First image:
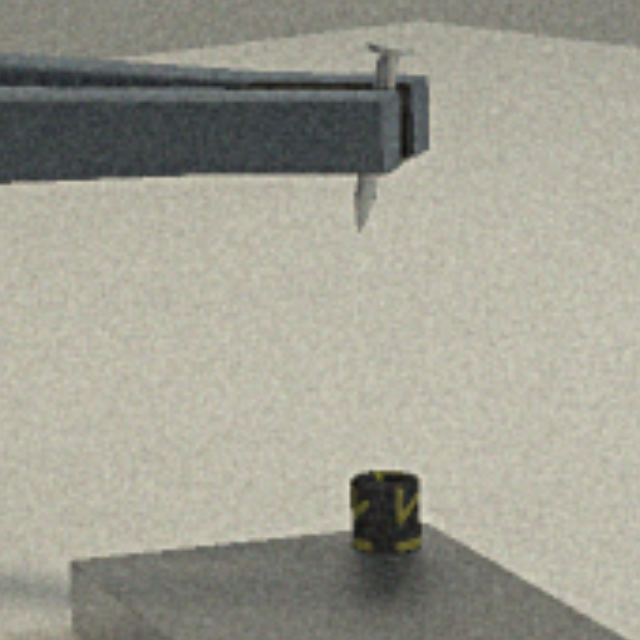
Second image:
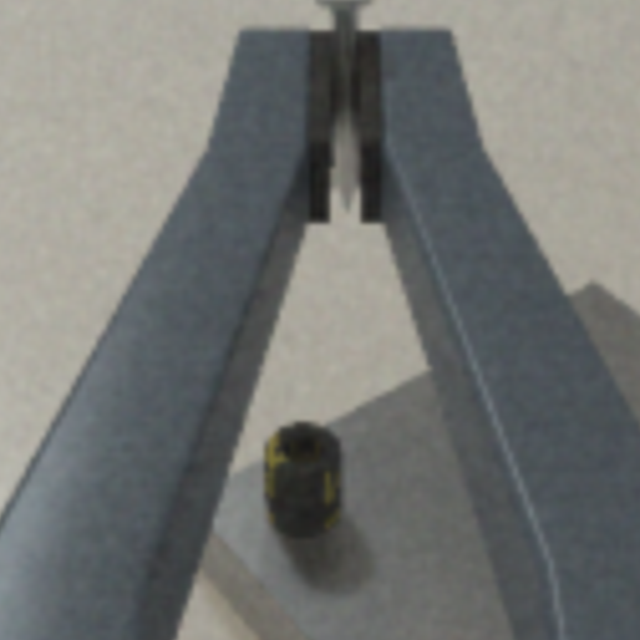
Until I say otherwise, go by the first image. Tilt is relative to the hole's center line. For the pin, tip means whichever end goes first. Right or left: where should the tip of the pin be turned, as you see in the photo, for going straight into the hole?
right

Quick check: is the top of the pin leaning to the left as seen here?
No.

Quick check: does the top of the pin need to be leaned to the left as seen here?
Yes.

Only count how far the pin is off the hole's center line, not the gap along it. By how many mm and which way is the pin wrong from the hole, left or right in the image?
2.6 mm left

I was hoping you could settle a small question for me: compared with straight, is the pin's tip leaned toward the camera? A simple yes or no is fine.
No

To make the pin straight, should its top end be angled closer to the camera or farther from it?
It should be angled farther from the camera.

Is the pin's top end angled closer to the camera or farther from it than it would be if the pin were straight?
It's angled closer to the camera.

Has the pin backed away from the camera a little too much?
No
